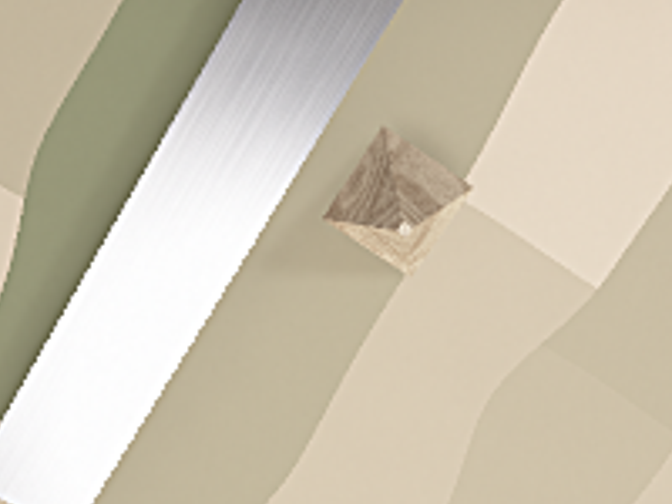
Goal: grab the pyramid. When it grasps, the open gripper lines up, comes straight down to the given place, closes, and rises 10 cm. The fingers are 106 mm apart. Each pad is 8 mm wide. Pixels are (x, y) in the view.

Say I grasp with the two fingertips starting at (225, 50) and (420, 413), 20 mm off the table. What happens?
The fingers miss it, and close on air.
